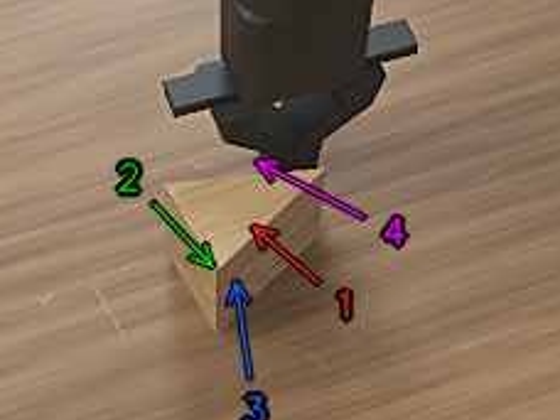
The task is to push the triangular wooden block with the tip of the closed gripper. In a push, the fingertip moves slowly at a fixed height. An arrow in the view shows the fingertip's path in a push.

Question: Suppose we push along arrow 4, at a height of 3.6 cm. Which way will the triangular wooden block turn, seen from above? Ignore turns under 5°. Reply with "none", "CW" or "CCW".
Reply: CCW
